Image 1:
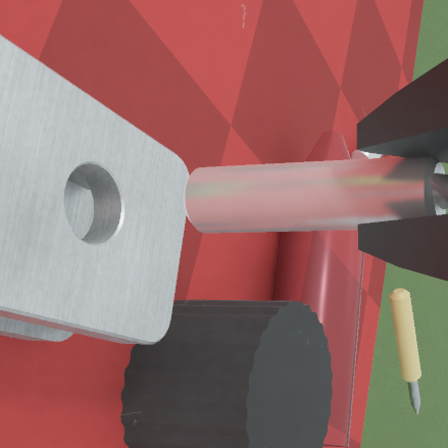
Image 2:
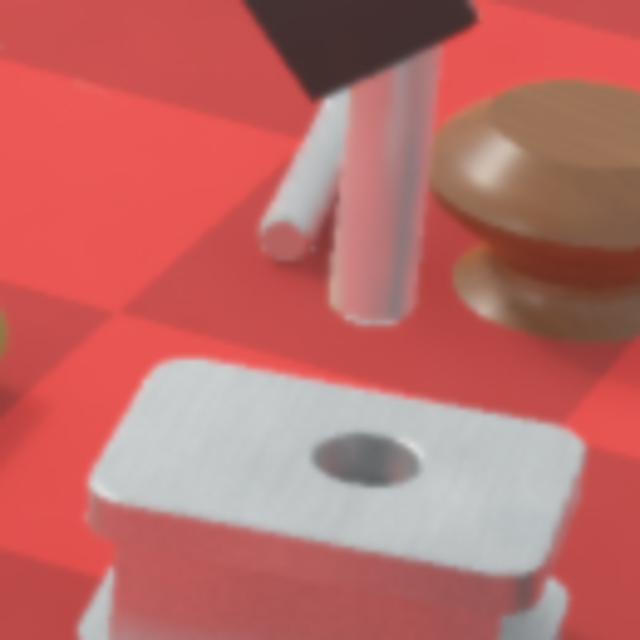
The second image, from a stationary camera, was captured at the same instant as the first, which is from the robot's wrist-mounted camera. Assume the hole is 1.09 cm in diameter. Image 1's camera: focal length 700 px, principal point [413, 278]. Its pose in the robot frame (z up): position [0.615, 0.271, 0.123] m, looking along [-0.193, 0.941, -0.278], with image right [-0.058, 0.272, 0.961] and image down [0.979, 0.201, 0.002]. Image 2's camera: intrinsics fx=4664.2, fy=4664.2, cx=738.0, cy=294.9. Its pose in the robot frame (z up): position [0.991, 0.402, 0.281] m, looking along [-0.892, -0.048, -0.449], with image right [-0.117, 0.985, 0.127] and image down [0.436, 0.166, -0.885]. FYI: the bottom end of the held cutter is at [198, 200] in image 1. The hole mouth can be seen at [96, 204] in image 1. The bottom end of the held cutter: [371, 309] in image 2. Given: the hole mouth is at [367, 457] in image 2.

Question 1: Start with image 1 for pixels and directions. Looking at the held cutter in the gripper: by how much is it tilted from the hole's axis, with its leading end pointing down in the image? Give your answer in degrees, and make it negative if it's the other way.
0.2
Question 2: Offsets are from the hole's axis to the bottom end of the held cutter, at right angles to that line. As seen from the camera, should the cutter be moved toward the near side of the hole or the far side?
far
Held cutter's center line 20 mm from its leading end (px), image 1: [345, 195]
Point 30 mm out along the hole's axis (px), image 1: [298, 197]
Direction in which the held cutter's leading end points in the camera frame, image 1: [-0.96, 0.00, 0.28]
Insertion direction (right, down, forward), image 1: [-0.96, 0.00, 0.28]
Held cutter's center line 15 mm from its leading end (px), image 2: [385, 170]
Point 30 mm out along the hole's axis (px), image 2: [395, 187]
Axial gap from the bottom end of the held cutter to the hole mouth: 1.7 cm
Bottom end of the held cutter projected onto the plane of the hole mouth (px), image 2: [355, 457]
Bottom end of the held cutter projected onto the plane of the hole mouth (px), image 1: [89, 204]
